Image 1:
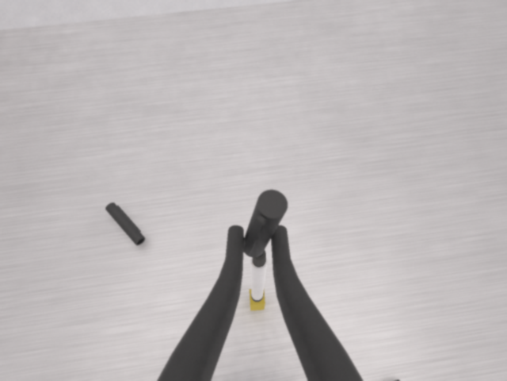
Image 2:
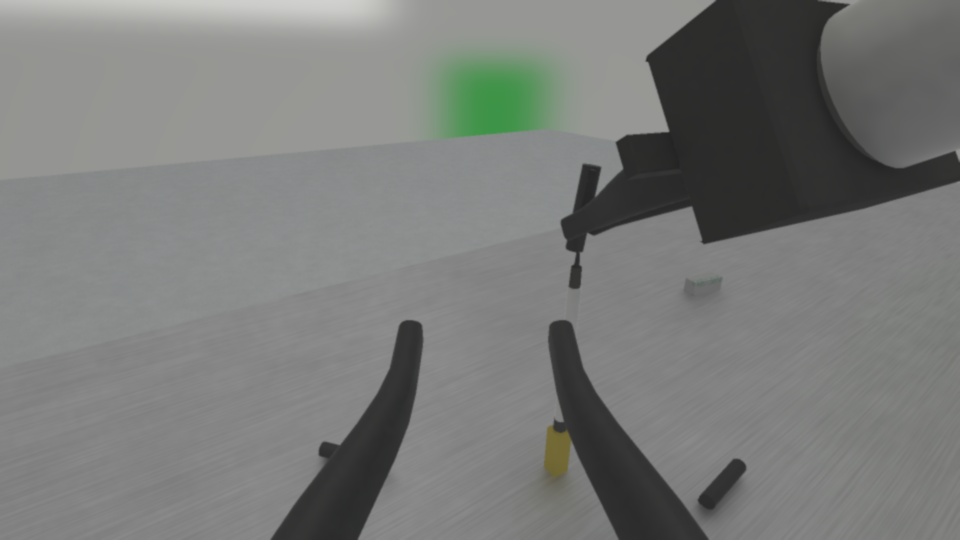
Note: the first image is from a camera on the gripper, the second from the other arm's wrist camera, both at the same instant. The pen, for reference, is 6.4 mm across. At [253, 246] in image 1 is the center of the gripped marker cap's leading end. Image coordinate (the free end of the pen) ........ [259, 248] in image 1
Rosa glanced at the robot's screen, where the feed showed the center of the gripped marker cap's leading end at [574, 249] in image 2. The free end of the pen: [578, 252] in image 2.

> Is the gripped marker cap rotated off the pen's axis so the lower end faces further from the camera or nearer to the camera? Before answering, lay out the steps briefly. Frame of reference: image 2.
Lower end at [574, 249]
30 mm back along its center line: [586, 193]
If it were straight, that would be at [579, 193]
The difference has a component of 1.3 px further from the camera
At about 0.49 px/mm, that's 1.3 / 0.49 = 2.7 mm
Its rear end leans asin(2.7 / 30) = 5° that way, so its lower end points nearer to the camera
Answer: nearer
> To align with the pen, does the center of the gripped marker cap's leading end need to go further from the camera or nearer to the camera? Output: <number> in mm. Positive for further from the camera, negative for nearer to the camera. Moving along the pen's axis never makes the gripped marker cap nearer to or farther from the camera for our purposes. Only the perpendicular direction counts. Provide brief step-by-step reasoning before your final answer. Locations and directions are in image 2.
Image 2: lower end at [574, 249], pen at [578, 252]
Image 1: lower end at [253, 246], pen at [259, 248]
Let g be the gap along the axis, d the offset away from image 2's camera, and s the offset to the right in image 2
s ≈ -2.1 mm
In image 2 it looks 1.4 mm out along the axis: 0.94 g + 0.35 d = 1.4
In image 1 it looks 0.6 mm out along the axis: 0.29 g + 0.76 d - 0.58 s = 0.6
Solving: g = 2.1 mm, d = -1.6 mm
Answer: 1.6
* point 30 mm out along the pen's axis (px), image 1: [261, 222]
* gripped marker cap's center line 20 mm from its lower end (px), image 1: [260, 230]
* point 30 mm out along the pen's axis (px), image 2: [583, 197]
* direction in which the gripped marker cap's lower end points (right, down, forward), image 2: [-0.14, 0.93, 0.33]
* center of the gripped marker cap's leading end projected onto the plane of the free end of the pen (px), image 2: [573, 253]
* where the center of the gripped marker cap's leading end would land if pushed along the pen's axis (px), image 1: [253, 247]
